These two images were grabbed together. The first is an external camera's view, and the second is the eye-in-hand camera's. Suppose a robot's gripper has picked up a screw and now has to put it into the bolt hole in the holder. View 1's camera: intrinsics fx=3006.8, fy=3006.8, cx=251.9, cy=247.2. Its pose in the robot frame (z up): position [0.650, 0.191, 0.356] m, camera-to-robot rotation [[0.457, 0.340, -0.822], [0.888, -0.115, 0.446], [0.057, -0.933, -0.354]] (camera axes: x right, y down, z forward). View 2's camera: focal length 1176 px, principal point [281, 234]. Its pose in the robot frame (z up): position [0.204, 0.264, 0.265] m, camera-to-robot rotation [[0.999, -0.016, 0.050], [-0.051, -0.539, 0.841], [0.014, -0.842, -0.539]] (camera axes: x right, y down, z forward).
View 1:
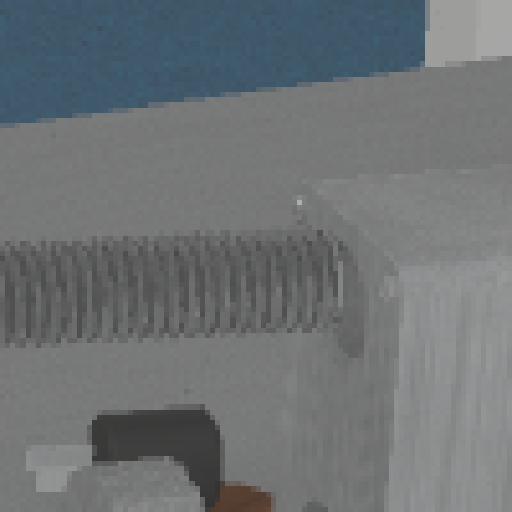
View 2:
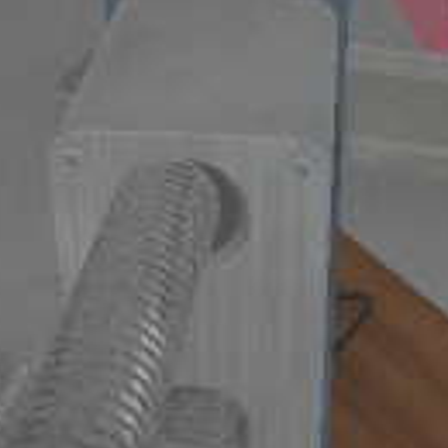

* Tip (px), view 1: [328, 278]
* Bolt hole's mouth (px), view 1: [340, 304]
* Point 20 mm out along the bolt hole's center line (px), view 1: [240, 313]
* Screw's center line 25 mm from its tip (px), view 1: [201, 284]
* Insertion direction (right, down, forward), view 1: [0.93, -0.08, 0.35]
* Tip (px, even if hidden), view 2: [170, 199]
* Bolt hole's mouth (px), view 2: [185, 216]
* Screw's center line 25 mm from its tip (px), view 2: [143, 272]
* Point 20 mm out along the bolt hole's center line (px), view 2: [171, 275]
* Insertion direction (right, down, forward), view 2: [0.06, -0.54, 0.84]
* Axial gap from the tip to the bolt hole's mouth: 1.6 mm
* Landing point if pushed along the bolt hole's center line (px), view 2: [171, 195]
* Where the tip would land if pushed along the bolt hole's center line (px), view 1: [336, 277]
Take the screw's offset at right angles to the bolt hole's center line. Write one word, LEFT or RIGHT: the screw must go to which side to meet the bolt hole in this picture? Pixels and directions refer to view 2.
RIGHT
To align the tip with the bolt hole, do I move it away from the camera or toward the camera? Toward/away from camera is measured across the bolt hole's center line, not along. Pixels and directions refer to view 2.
Away
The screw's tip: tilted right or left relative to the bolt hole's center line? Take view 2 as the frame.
Right
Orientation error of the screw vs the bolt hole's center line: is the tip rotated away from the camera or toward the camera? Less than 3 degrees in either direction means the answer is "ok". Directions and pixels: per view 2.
ok
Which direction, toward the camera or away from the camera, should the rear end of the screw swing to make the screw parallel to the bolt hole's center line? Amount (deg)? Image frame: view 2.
0 degrees
